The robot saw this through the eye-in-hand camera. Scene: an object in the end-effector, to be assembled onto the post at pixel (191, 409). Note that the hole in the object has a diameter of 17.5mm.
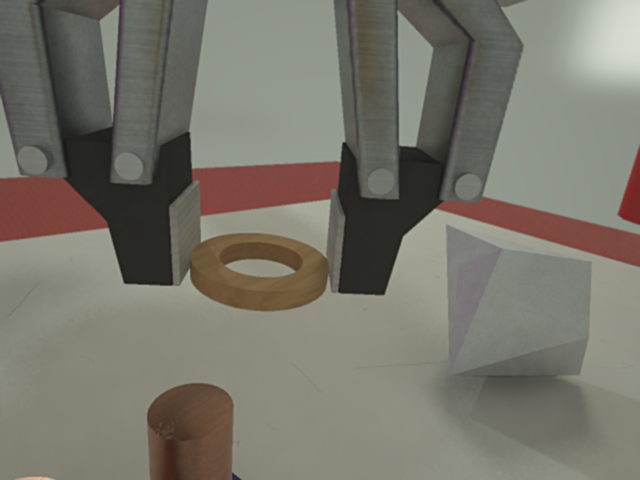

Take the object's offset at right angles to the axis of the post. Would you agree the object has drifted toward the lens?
No
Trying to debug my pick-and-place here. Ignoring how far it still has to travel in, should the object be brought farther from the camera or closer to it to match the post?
Closer
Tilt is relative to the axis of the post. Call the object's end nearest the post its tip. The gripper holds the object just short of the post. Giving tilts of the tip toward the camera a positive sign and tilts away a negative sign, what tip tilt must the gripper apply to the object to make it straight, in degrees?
+3.0°
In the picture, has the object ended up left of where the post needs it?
No
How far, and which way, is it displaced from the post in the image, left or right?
13.2 mm right
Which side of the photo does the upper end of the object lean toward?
The right.
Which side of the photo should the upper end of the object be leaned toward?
The left.
